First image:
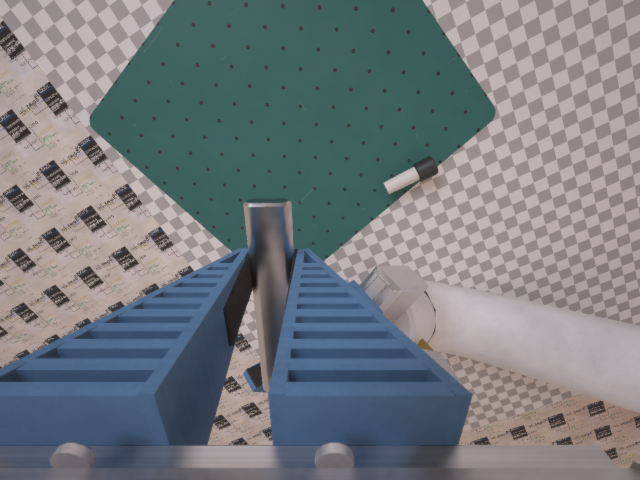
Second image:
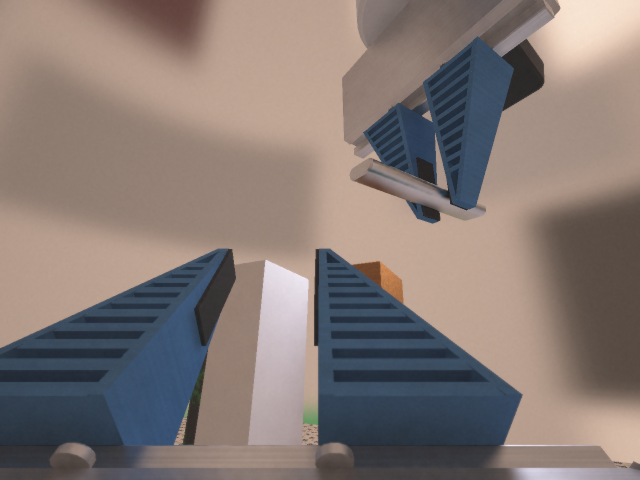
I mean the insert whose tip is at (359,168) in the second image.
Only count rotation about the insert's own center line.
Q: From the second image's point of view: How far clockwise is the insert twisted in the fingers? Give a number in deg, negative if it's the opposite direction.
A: +4.4
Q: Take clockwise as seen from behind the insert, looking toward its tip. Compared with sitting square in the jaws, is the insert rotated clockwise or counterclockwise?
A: counterclockwise
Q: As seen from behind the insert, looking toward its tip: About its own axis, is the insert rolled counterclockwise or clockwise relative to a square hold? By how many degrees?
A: counterclockwise, 4.4°
